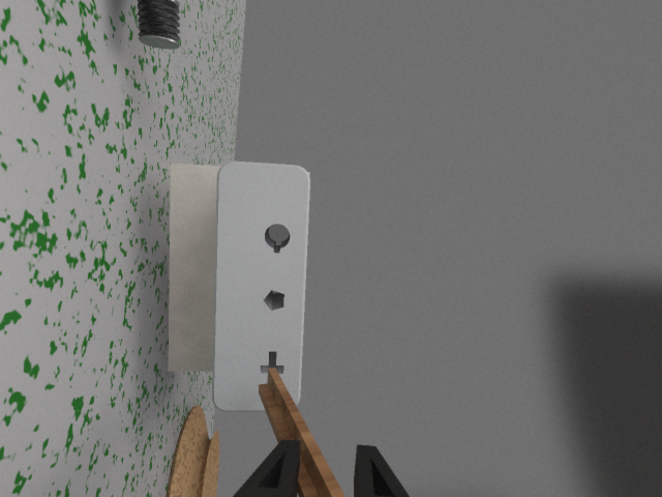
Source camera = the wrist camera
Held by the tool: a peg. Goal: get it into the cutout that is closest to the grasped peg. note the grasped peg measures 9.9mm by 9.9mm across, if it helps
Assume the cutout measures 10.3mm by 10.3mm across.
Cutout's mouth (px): [272, 362]
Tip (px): [270, 379]
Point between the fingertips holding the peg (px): [327, 461]
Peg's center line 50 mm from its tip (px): [308, 456]
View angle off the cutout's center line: 22.2°
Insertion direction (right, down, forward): [-0.11, -0.10, 0.99]
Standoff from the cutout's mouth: 16.6 mm
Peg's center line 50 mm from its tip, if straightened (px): [262, 457]
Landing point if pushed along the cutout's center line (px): [272, 362]
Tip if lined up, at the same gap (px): [270, 378]

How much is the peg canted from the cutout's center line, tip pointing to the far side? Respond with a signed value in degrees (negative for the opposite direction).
-0.5
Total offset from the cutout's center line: 0.2 mm
